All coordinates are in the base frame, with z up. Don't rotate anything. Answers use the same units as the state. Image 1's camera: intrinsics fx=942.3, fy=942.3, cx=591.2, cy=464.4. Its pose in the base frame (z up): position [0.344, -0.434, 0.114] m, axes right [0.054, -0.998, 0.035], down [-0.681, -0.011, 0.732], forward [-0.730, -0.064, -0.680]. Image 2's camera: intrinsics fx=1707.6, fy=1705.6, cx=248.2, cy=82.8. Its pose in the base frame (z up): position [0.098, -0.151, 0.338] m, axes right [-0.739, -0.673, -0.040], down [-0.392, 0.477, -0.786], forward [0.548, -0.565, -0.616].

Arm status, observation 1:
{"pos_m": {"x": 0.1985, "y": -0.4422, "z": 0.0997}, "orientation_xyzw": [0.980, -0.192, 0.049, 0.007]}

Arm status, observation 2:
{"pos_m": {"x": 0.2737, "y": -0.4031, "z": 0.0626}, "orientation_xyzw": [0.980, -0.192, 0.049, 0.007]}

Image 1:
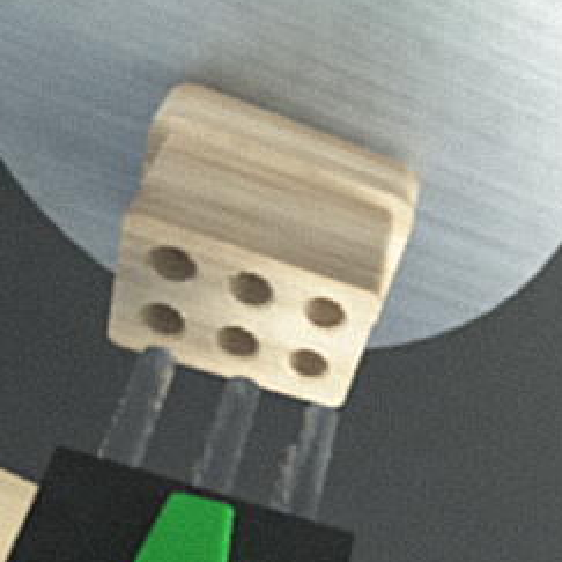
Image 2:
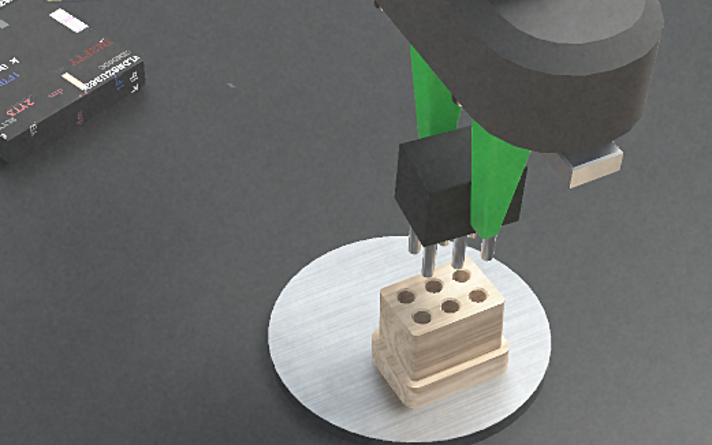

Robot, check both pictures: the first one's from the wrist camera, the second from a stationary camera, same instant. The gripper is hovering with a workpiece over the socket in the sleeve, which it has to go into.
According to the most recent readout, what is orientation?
[0.980, -0.192, 0.049, 0.007]

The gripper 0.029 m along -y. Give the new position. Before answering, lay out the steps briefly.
Now at {"x": 0.2737, "y": -0.4031, "z": 0.0626}
Move by {"x": 0.0000, "y": -0.0290, "z": 0.0000}
x: 0.2737 + 0.0000 = 0.2737
y: -0.4031 - 0.0290 = -0.4321
z: 0.0626 + 0.0000 = 0.0626
Final answer: {"x": 0.2737, "y": -0.4321, "z": 0.0626}

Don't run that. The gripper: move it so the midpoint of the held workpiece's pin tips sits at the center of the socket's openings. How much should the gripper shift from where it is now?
{"x": 0.0006, "y": 0.0019, "z": -0.0137}

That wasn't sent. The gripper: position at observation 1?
{"x": 0.1985, "y": -0.4422, "z": 0.0997}
